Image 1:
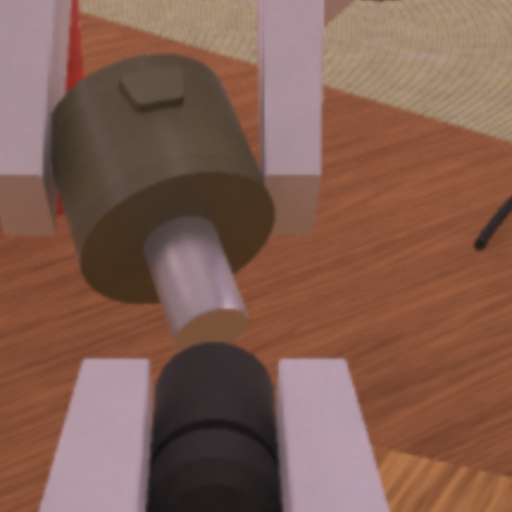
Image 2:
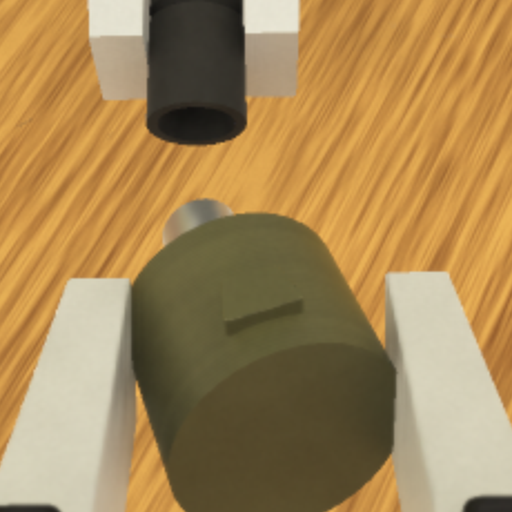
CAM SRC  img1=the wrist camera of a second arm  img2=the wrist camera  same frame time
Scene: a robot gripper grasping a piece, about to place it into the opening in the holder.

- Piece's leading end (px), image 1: (211, 331)
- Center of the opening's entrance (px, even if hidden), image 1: (214, 396)
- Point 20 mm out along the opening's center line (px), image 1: (214, 311)
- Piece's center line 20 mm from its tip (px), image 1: (168, 209)
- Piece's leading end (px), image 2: (198, 228)
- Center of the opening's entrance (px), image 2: (196, 124)
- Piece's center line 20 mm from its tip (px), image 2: (244, 334)
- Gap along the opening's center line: 1.49 cm
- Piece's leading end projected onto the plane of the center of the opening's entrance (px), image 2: (198, 124)
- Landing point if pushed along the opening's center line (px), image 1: (211, 396)
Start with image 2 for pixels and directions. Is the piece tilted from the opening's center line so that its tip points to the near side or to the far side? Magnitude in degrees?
29° to the far side
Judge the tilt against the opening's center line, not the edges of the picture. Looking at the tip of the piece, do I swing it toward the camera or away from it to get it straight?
Toward
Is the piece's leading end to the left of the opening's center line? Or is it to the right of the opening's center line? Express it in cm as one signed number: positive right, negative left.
0.03
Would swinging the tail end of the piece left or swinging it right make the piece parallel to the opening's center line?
Left
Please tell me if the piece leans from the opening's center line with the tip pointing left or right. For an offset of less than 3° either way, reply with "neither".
Left
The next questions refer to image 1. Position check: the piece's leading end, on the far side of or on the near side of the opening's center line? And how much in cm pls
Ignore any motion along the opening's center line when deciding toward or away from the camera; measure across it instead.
0.00 cm
